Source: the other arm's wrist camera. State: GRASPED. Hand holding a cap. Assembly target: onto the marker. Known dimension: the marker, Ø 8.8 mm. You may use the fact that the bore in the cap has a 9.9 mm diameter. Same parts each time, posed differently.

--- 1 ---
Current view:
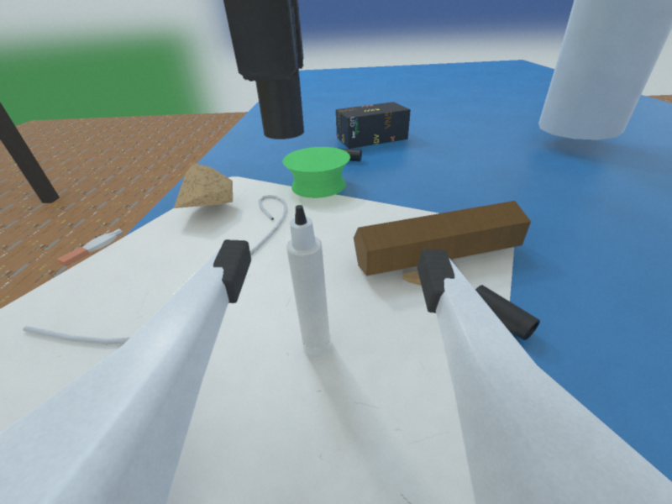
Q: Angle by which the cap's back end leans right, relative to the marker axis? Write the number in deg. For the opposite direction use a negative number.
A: 1

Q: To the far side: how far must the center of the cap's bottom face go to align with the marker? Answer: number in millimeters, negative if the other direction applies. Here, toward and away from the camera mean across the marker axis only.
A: 0

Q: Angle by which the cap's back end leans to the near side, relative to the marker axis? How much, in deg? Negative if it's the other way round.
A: -1

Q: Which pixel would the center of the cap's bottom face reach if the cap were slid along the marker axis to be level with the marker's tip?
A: x=294, y=206

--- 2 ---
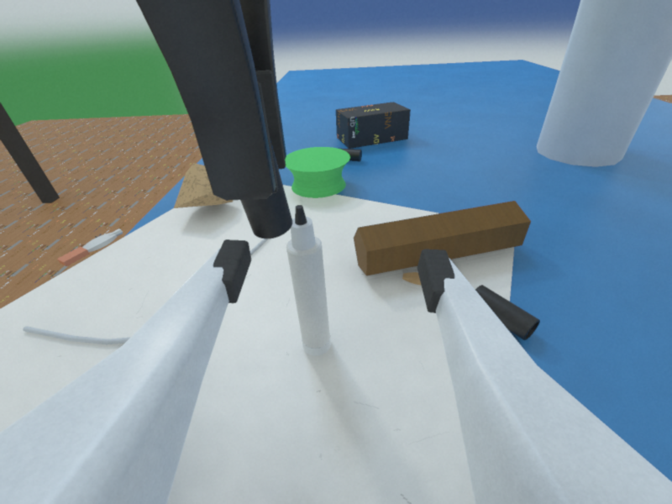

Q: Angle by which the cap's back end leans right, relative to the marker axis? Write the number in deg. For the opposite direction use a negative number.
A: -6

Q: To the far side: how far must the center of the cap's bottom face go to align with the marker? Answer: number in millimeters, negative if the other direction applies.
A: 16

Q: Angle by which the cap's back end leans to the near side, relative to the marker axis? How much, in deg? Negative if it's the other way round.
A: 5

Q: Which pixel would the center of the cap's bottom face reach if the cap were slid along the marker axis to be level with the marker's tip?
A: x=274, y=236

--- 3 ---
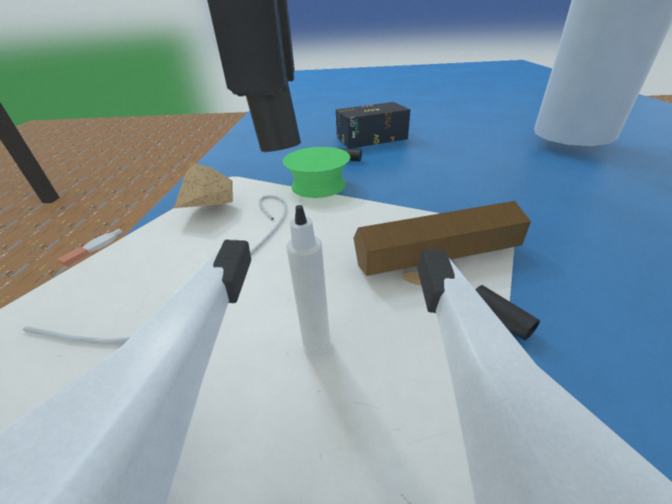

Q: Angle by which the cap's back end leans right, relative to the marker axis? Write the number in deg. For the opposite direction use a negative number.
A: -6

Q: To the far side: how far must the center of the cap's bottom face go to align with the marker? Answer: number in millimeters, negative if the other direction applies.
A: 4

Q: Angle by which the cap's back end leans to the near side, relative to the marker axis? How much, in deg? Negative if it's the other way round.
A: -12

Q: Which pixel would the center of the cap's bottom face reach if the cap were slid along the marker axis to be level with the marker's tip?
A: x=291, y=214

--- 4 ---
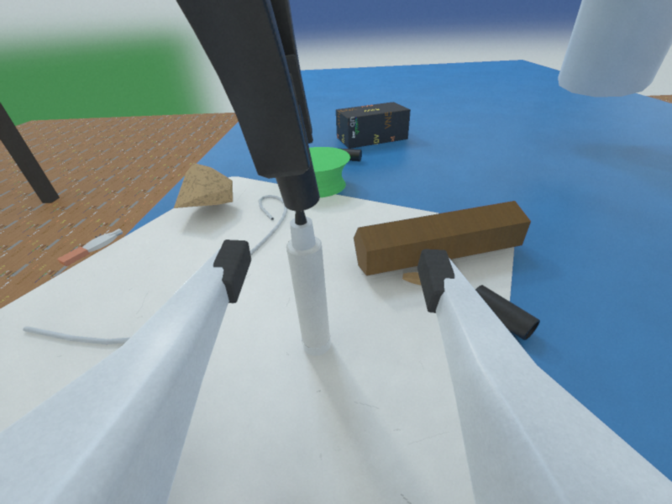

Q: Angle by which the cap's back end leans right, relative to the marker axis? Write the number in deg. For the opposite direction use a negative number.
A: -7

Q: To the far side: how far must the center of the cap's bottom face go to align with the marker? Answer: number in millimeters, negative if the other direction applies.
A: 4

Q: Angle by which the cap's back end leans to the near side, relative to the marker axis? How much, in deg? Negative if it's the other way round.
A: 8

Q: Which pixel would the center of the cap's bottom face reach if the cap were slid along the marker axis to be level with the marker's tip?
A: x=303, y=211

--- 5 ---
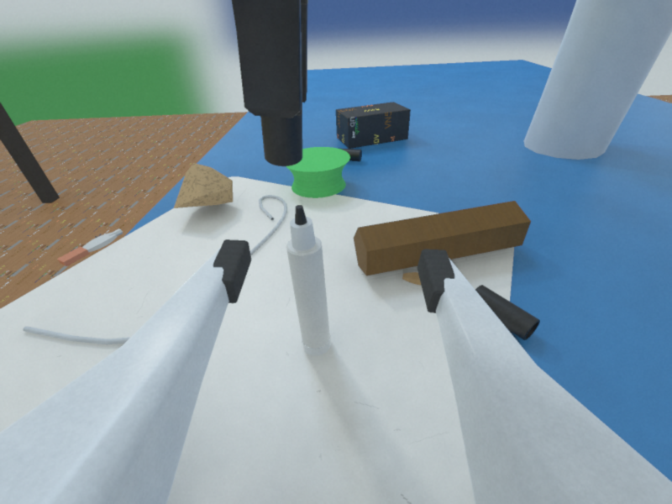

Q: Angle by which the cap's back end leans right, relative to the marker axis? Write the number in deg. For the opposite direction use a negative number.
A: 5

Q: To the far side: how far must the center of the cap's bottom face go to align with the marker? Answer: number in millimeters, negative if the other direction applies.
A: -2

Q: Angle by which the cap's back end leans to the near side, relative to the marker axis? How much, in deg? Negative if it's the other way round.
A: 8

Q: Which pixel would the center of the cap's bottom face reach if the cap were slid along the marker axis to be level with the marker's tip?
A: x=290, y=204

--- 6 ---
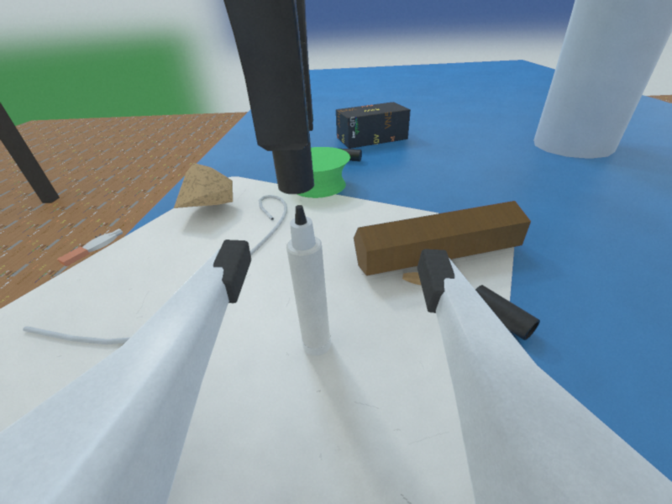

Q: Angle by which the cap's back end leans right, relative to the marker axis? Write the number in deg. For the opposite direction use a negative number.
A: 0

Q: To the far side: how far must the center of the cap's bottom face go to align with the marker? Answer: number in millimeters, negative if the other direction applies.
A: 0

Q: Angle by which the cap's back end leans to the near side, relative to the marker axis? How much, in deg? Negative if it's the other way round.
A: 0

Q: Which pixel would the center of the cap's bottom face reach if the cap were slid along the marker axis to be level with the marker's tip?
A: x=299, y=206

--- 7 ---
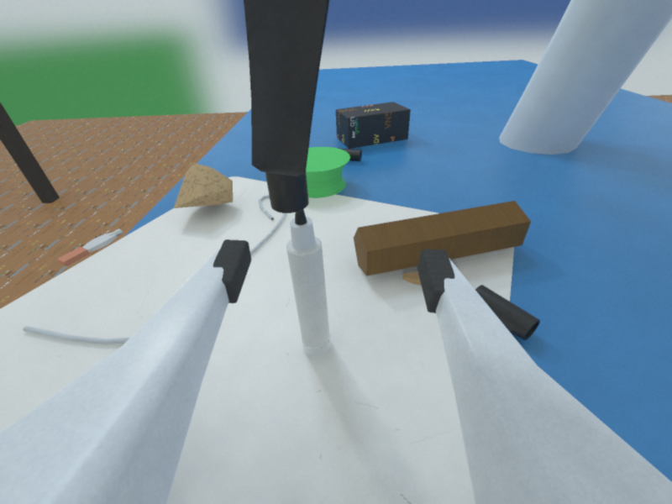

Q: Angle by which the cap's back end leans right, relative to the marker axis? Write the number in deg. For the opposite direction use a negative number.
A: 1

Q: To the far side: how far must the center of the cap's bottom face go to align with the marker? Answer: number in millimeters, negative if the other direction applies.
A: 7

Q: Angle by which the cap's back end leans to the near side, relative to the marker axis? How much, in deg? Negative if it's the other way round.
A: -1

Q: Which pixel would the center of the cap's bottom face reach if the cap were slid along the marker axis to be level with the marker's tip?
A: x=292, y=217
